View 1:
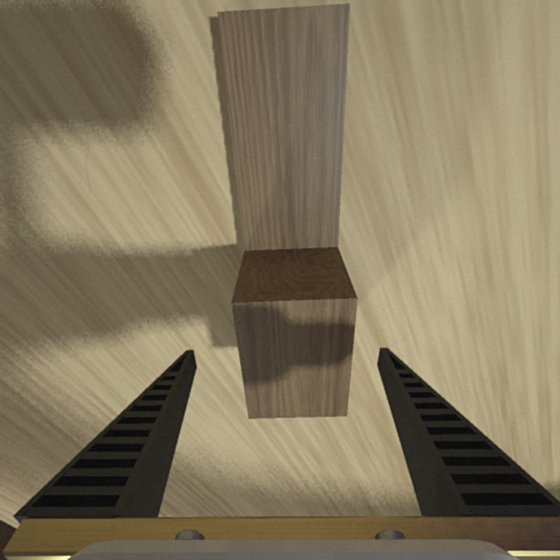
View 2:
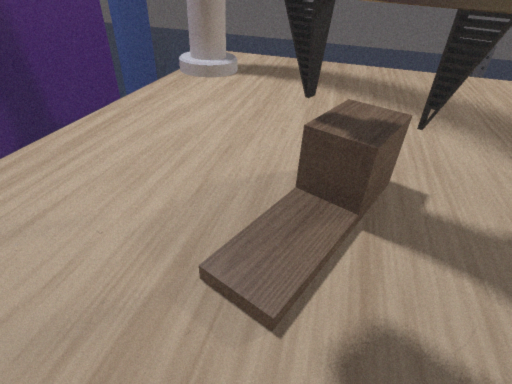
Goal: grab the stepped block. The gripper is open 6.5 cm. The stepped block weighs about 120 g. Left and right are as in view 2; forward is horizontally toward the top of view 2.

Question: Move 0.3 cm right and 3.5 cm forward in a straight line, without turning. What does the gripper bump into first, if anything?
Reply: Nothing
